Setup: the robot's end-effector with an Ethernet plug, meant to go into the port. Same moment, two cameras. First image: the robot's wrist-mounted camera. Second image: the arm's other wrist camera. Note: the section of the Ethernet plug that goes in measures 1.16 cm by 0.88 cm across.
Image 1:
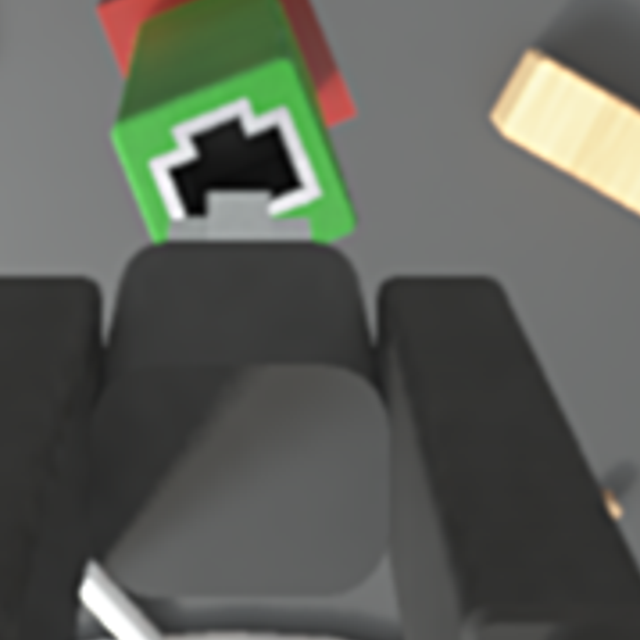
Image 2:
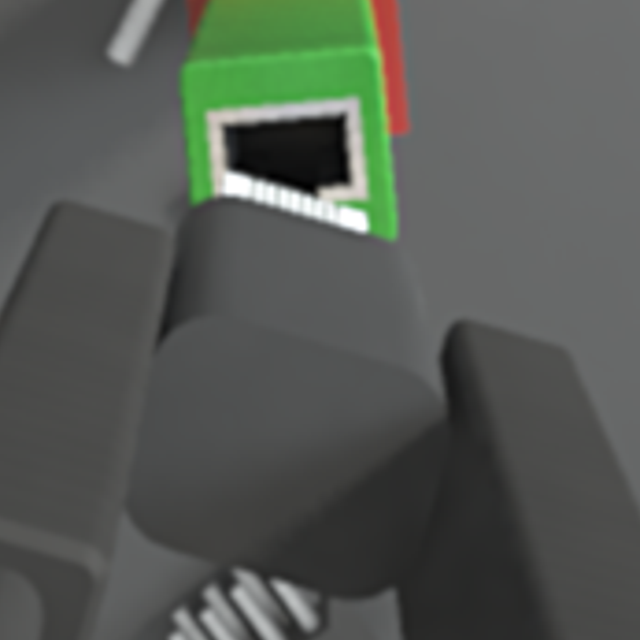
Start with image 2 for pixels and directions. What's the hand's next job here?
Twist the Ethernet plug 21.9° counterclockwise, as seen from its tail end. Then guide it straight in.
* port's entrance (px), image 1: [235, 178]
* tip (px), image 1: [239, 256]
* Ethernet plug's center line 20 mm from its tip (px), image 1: [239, 360]
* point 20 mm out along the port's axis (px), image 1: [240, 250]
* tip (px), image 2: [283, 231]
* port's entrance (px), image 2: [287, 154]
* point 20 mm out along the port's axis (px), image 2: [282, 226]
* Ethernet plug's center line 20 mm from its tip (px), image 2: [284, 335]
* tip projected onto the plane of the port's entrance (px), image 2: [288, 154]
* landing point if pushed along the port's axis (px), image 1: [234, 179]
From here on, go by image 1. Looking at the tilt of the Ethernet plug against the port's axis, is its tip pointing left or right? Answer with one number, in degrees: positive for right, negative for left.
+1.4
